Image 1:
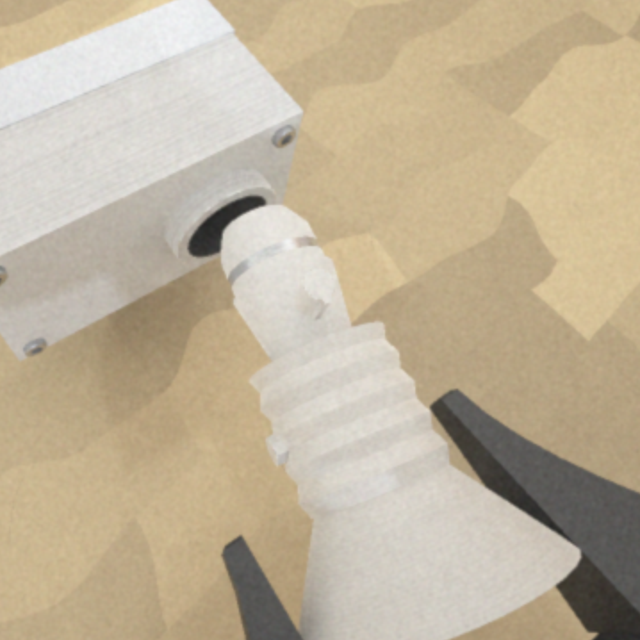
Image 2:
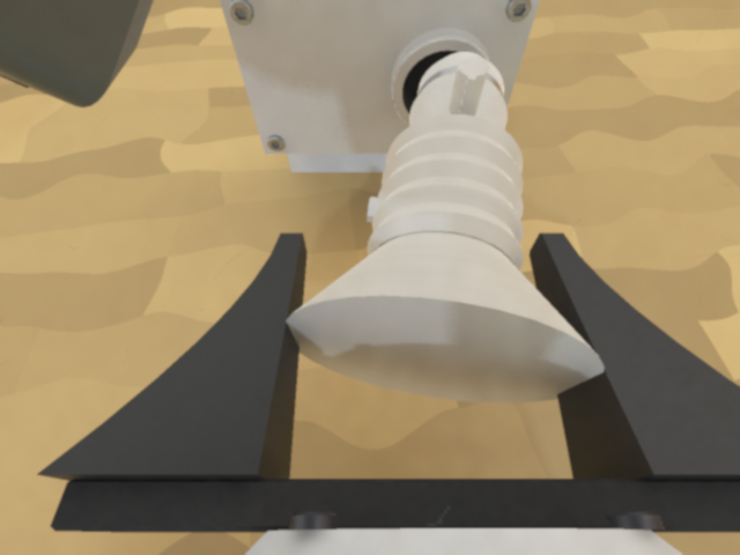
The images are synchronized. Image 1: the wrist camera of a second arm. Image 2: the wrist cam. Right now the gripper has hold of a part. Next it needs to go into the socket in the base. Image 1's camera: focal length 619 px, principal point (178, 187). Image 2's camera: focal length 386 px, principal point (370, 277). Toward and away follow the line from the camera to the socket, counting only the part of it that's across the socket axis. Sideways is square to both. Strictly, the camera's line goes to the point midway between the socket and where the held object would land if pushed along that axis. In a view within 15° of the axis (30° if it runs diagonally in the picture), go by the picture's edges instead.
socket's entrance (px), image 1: (227, 227)
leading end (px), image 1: (255, 223)
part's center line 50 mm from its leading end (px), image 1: (347, 420)
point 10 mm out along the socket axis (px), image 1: (248, 256)
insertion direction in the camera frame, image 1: [-0.50, -0.72, 0.49]
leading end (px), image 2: (461, 81)
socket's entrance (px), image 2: (441, 91)
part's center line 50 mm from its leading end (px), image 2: (446, 219)
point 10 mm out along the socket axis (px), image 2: (444, 110)
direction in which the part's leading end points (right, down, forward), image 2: [0.18, -0.87, 0.46]
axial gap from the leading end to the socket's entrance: 5.5 mm
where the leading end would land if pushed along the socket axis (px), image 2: (459, 71)
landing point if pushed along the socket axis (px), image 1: (243, 207)

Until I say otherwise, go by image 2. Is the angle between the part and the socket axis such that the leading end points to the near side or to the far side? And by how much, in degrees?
near side, 2°

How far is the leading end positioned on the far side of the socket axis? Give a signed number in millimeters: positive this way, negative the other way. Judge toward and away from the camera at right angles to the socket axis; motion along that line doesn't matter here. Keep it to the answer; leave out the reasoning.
-4.4

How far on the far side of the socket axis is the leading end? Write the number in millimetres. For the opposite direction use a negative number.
-4.4

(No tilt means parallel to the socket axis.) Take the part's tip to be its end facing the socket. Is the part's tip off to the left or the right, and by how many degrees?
The right, 11°

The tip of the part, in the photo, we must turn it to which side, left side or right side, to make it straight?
left
